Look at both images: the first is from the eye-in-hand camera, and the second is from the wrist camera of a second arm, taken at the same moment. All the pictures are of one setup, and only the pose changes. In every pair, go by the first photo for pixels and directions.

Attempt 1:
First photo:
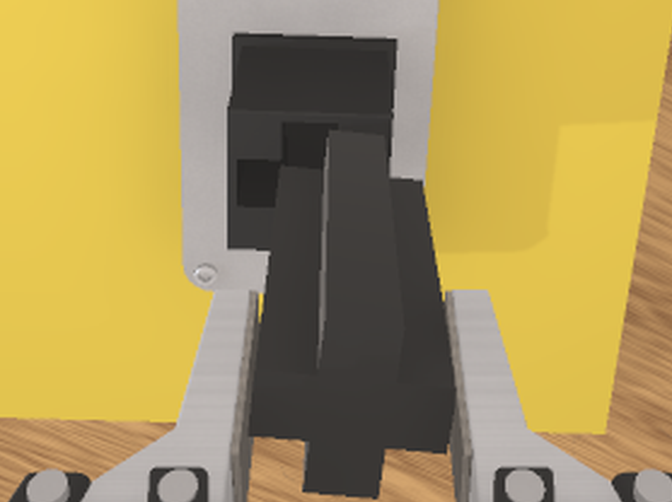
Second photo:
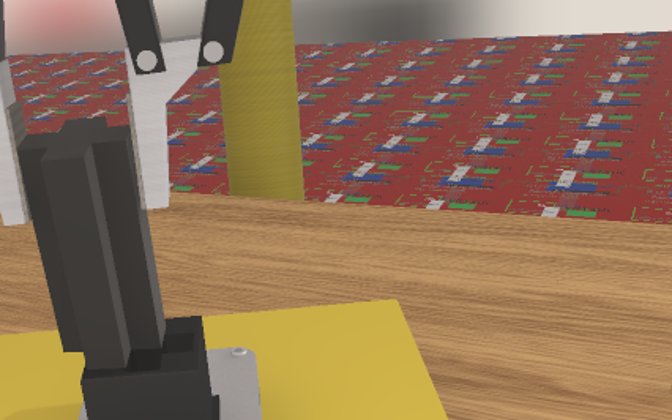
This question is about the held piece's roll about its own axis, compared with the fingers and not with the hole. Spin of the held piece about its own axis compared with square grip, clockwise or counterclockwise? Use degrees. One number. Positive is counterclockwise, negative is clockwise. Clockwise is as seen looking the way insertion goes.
-7
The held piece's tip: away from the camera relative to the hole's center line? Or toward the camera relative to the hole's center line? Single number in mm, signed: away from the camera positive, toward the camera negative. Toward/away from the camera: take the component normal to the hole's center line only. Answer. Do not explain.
+1

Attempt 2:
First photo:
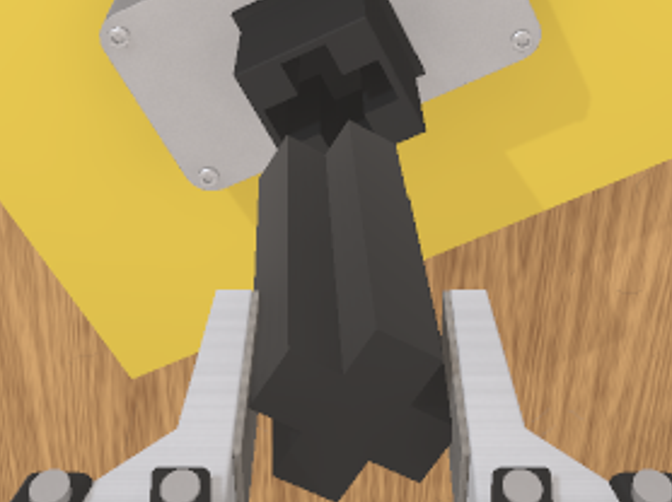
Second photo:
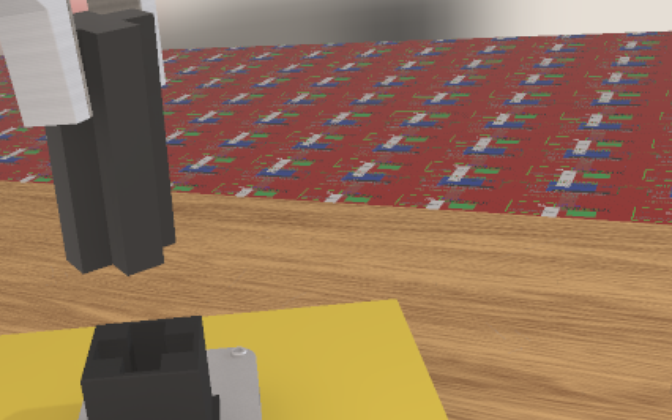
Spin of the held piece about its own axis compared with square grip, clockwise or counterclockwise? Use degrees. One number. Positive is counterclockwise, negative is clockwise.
-31
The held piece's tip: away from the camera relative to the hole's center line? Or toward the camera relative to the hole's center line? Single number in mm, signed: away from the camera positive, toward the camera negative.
+2

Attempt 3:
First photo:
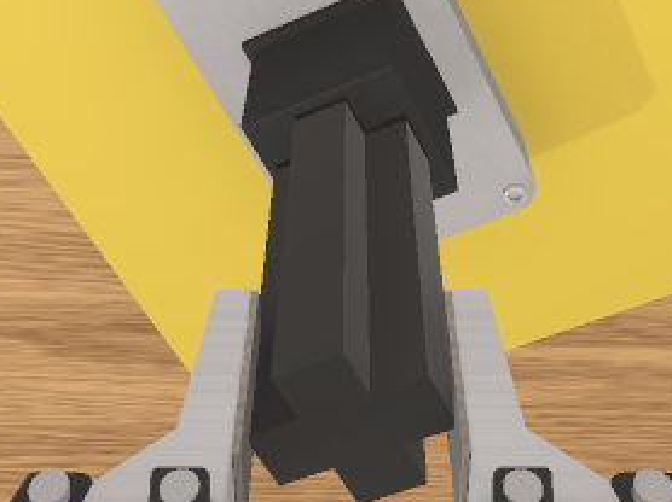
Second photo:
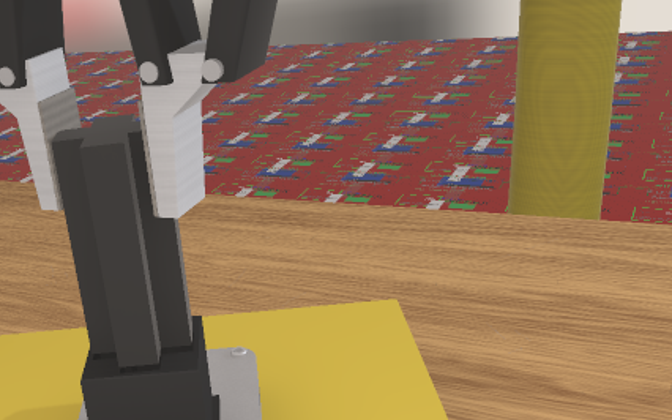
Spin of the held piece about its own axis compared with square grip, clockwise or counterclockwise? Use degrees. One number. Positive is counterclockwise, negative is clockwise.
+25
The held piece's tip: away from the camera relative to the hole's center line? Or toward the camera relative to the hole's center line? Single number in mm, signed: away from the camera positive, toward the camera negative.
0

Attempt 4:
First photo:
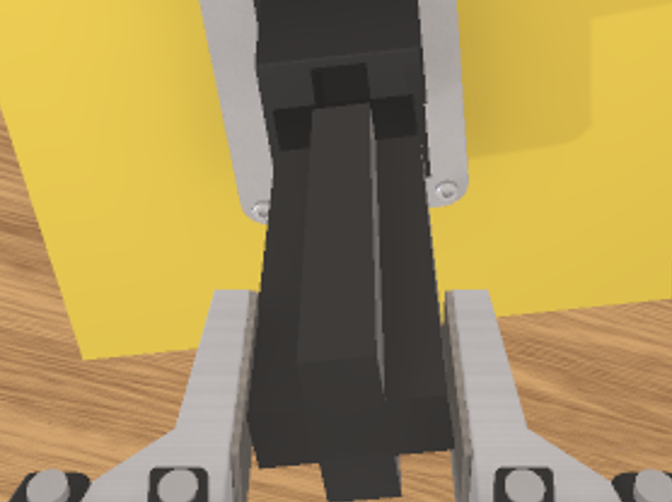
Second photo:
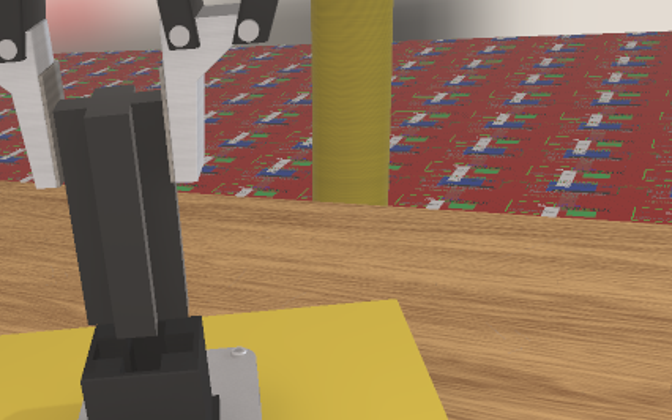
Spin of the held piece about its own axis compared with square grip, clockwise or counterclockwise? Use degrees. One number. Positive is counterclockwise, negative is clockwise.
+8
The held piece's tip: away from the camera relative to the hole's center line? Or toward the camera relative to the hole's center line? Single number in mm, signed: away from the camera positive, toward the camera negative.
+3

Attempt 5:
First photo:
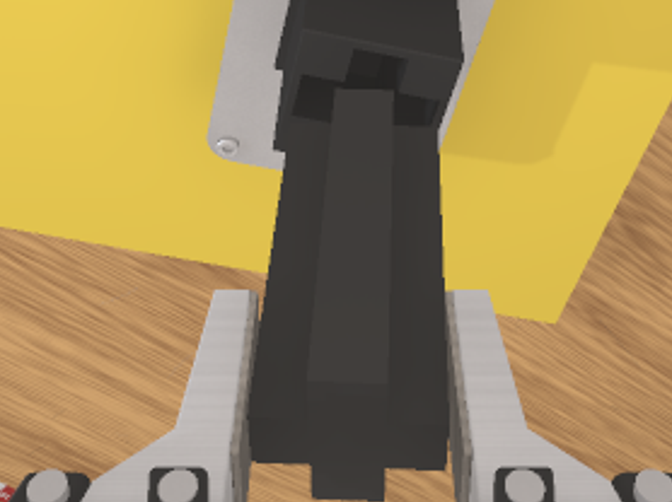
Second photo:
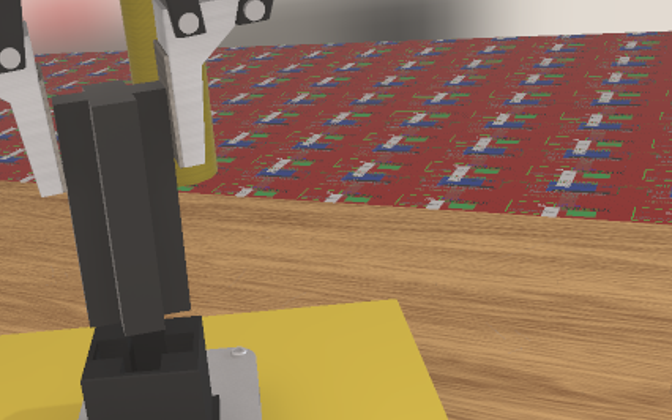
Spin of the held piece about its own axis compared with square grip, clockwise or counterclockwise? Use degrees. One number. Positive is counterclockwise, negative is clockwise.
0
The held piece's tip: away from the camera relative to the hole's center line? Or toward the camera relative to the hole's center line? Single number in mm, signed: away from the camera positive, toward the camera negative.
0
